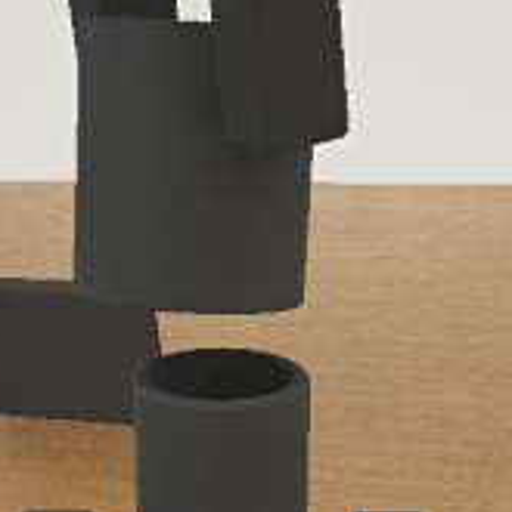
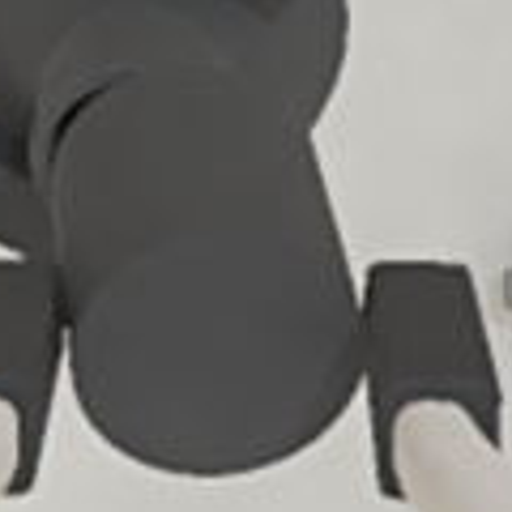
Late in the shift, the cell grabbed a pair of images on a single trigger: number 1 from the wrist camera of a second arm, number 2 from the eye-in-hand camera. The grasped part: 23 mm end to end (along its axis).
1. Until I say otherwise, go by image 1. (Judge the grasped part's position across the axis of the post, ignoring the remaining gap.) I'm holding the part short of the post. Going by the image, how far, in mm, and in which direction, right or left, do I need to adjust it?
2.9 mm, right

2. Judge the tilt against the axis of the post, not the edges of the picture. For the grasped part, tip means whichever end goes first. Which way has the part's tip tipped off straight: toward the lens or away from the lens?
Toward the lens, by 10°.

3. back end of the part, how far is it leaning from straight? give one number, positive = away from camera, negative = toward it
+10°

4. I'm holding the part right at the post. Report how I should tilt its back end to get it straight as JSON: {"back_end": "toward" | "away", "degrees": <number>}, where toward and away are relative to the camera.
{"back_end": "toward", "degrees": 10}

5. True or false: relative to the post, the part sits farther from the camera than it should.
True

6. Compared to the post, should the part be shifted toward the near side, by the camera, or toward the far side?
Toward the near side, 3.7 mm.

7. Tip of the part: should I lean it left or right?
Right.
